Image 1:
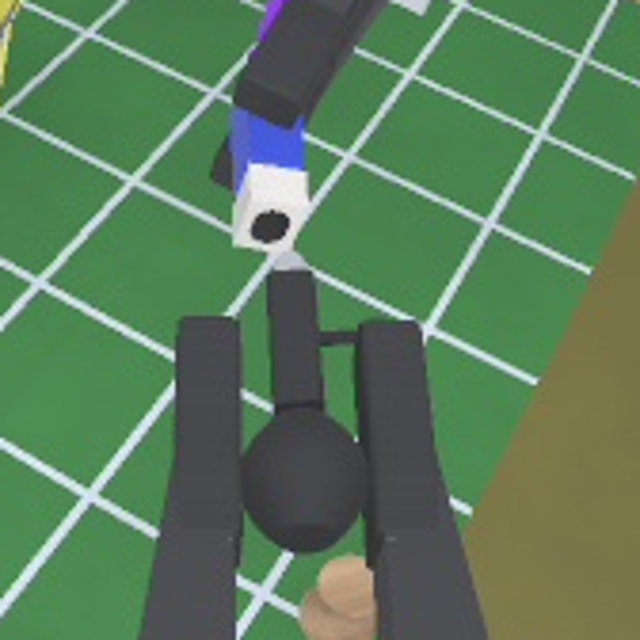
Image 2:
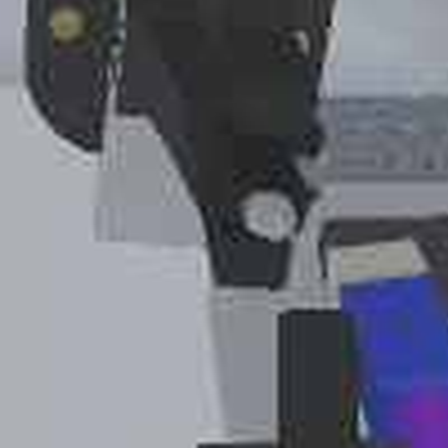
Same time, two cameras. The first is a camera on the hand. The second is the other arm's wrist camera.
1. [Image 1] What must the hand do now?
Roll the held piece 20 deg clockwise, as seen from its rear end. Shift the held piece 2 mm left and 7 mm to the far side. Then push it straight in.
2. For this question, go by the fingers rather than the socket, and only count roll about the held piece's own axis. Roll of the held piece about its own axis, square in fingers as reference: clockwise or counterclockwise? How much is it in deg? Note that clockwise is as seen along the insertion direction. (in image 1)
counterclockwise, 9 deg
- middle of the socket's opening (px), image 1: [270, 227]
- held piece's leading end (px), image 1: [289, 259]
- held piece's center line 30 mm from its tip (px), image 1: [305, 504]
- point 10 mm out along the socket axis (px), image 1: [272, 294]
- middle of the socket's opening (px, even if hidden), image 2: [371, 276]
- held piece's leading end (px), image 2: [274, 229]
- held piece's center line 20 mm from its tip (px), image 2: [249, 150]
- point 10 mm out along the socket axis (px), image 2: [352, 228]
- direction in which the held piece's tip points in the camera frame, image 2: [0.14, 0.34, -0.93]
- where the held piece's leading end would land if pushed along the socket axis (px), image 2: [291, 283]
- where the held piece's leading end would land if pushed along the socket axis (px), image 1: [285, 183]
